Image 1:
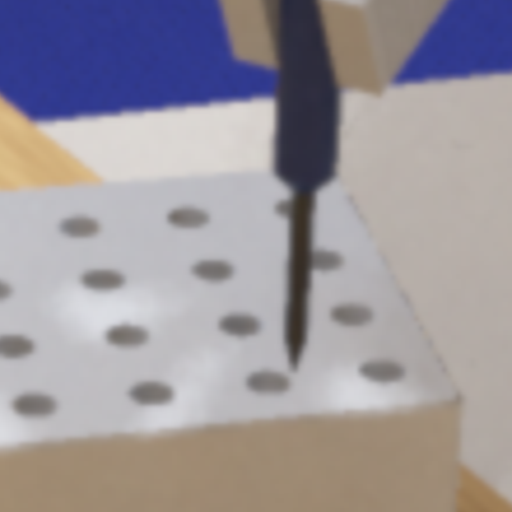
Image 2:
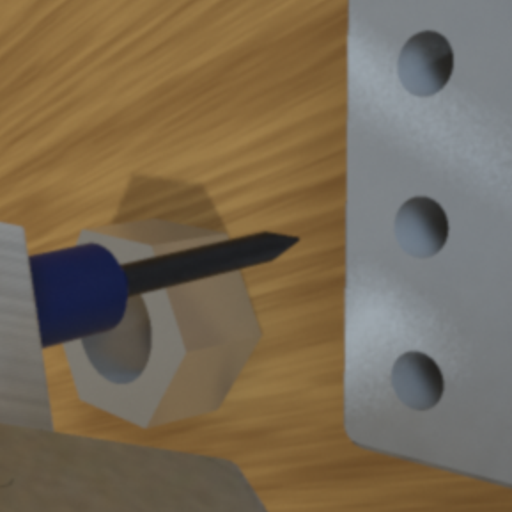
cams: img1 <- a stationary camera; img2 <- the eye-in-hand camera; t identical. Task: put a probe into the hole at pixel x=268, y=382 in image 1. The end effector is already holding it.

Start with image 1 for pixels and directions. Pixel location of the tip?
(293, 371)

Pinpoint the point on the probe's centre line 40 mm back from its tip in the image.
(310, 62)

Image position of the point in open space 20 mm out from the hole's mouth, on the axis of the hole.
(272, 239)

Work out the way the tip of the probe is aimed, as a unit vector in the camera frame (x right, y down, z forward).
[-0.07, 0.80, 0.59]

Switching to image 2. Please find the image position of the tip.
(298, 239)

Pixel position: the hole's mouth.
(420, 227)

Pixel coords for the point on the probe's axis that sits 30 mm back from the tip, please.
(64, 295)

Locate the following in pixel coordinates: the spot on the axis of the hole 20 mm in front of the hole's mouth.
(267, 254)

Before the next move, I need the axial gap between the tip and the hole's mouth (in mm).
6 mm

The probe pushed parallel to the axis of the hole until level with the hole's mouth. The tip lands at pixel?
(343, 231)

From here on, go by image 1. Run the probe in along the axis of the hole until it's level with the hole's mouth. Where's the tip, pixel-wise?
(292, 417)

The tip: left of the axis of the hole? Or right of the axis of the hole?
Right

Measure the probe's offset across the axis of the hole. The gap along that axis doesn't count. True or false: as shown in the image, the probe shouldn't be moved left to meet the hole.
False

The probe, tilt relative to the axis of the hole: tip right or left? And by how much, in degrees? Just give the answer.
Left, 1.2°

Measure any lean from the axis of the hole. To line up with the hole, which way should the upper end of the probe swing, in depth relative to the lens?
Toward the lens

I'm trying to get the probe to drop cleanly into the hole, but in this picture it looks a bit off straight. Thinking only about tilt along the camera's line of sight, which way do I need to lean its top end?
Toward the camera

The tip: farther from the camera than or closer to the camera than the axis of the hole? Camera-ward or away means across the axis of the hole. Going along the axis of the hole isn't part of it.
Closer

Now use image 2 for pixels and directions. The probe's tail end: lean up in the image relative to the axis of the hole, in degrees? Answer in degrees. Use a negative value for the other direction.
-2.6

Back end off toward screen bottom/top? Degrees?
Toward screen bottom, 2.6°
